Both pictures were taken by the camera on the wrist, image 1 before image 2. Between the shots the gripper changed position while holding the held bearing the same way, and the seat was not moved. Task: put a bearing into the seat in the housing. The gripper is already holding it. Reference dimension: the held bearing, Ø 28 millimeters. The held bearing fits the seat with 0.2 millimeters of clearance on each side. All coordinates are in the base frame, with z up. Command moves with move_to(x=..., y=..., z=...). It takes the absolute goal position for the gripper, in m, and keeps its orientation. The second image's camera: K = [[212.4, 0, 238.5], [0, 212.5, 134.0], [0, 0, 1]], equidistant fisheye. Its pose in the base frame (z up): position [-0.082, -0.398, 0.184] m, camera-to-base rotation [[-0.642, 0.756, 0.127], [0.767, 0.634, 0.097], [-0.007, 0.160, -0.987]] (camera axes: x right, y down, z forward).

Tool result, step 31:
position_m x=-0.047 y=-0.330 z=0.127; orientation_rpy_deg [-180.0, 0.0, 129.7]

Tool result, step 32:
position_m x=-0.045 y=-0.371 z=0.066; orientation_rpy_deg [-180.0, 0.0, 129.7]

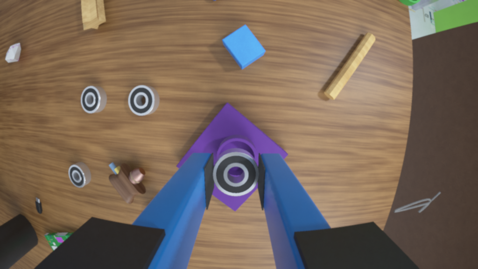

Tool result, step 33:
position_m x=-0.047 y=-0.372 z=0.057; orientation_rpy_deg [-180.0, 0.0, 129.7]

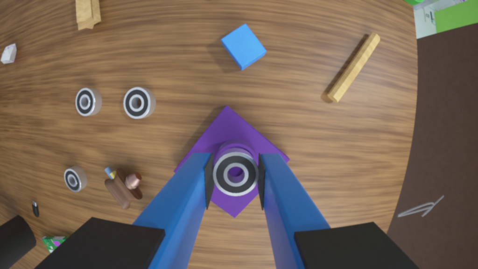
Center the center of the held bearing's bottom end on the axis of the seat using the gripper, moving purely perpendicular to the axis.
move_to(x=-0.044, y=-0.370, z=0.057)
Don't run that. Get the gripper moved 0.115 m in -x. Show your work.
Now at x=-0.047 y=-0.372 z=0.057
Move by x=-0.115 y=0.000 z=0.000
x: -0.047 - 0.115 = -0.162
y: -0.372 + 0.000 = -0.372
z: 0.057 + 0.000 = 0.057
Answer: move_to(x=-0.162, y=-0.372, z=0.057)
